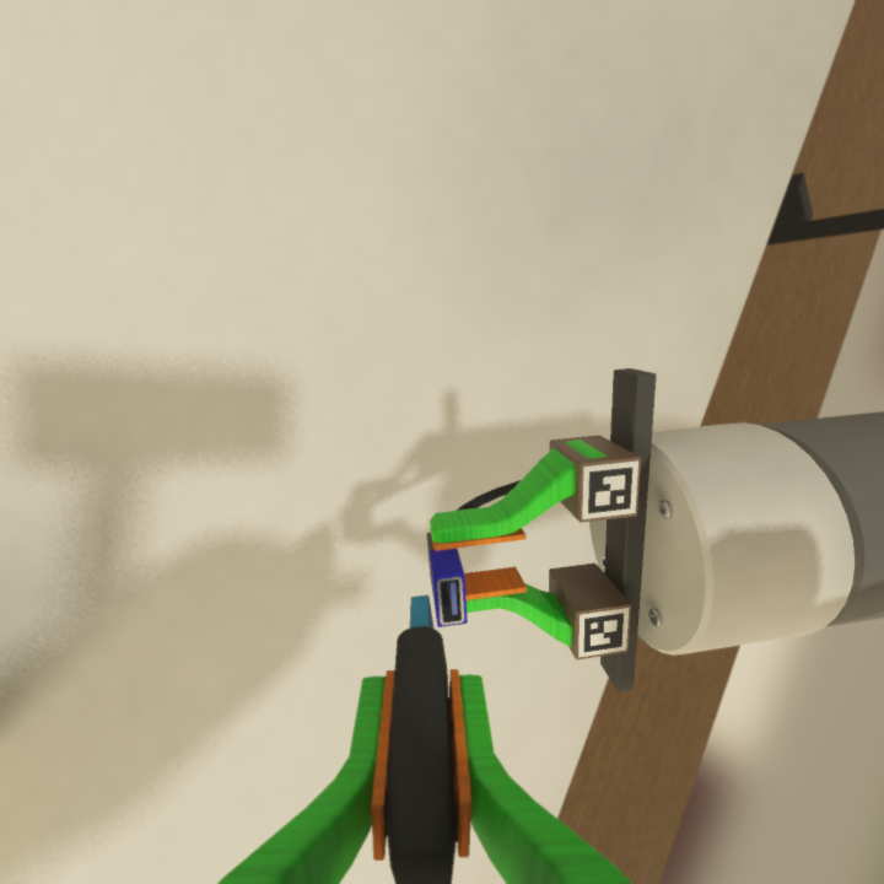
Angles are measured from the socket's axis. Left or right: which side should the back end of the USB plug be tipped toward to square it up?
Right
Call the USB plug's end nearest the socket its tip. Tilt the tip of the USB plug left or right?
Left
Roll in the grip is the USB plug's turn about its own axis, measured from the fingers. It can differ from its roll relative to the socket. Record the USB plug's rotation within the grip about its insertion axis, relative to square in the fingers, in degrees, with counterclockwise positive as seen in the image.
+8°
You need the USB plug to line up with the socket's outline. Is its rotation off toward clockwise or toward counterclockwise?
It's off toward counterclockwise.
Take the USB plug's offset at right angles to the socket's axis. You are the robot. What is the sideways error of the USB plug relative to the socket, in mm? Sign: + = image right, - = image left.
-7 mm
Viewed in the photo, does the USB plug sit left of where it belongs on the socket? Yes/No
Yes
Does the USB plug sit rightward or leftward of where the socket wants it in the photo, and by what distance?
Leftward, 7 mm
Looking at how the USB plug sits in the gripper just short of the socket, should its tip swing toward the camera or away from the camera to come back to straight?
Its tip should swing 7° away from the camera.
